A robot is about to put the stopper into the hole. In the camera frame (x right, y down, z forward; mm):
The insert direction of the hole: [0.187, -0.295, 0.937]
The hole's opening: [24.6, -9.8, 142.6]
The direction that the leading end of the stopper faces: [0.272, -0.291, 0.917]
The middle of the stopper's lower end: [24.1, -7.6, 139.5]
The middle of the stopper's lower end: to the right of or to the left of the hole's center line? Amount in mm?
0 mm
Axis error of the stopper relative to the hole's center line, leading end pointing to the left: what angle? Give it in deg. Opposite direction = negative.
-5
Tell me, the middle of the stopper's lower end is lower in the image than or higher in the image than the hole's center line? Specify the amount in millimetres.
Lower, 1 mm
